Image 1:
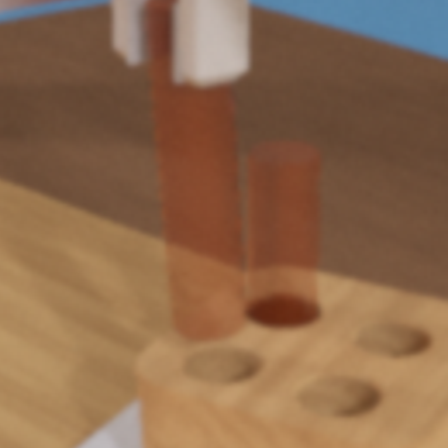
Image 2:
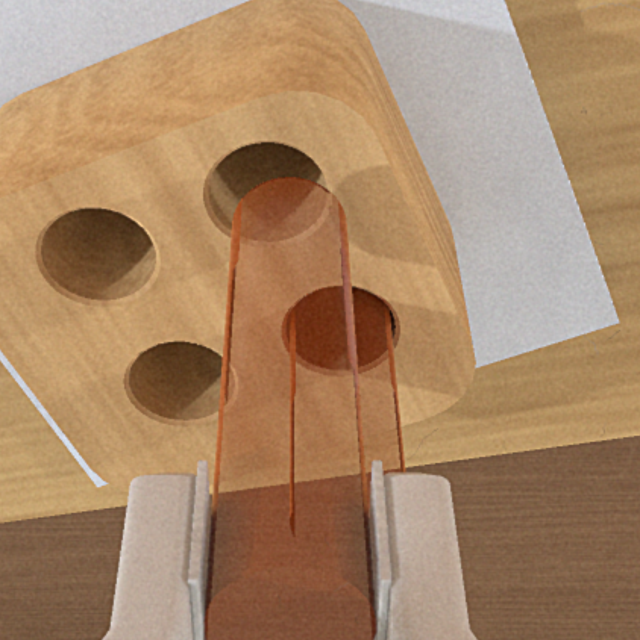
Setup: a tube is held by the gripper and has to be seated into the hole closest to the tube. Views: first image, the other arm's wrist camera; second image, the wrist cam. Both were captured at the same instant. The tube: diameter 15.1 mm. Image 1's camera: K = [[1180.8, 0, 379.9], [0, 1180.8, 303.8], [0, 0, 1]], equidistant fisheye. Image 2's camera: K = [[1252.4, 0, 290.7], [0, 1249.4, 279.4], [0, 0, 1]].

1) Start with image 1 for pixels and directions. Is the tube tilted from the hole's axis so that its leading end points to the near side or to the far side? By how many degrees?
Far side, 2°
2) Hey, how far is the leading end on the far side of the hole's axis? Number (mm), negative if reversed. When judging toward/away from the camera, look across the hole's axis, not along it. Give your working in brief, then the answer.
Image 1: leading end at [210, 325], hole at [222, 362]
Image 2: leading end at [289, 223], hole at [267, 196]
Let g be the gap along the axis, d the offset away from image 1's camera, and s the offset to the right in image 1
s ≈ -2.3 mm
In image 1 it looks 7.6 mm out along the axis: 0.87 g + 0.49 d = 7.6
In image 2 it looks 3.0 mm across the axis (right is positive): 0.84 d - 0.54 s = 3.0
Solving: g = 7.6 mm, d = 2.1 mm
Answer: 2.1
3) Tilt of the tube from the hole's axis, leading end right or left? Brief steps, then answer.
Leading end at [210, 325]
50 mm back along its center line: [192, 90]
If it were straight, that would be at [205, 87]
The difference has a component of 13.1 px left
At about 5.37 px/mm, that's 13.1 / 5.37 = 2.4 mm
Its rear end leans asin(2.4 / 50) = 3° that way, so its leading end points right
Answer: Right
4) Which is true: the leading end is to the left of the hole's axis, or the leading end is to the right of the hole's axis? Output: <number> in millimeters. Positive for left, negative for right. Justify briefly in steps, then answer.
Leading end at [210, 325], hole at [222, 362]
Gap along the axis ≈ 7.5 mm
Pushed straight in, it lands at [211, 357]
Its miss has a component of 11.0 px left
Scale that way ≈ 4.85 px/mm
Offset = 11.0 / 4.85 = 2.3 mm
Answer: 2.3
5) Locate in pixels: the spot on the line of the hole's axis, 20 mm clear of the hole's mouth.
[220, 273]
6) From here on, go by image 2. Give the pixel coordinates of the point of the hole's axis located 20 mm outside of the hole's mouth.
[265, 285]
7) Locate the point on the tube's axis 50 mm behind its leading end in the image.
[289, 487]
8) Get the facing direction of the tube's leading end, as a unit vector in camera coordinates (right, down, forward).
[0.00, -0.56, 0.83]
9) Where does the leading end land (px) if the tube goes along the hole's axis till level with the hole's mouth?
[289, 191]
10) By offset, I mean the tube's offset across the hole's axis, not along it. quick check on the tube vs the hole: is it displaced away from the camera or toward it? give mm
toward the camera, 0.7 mm
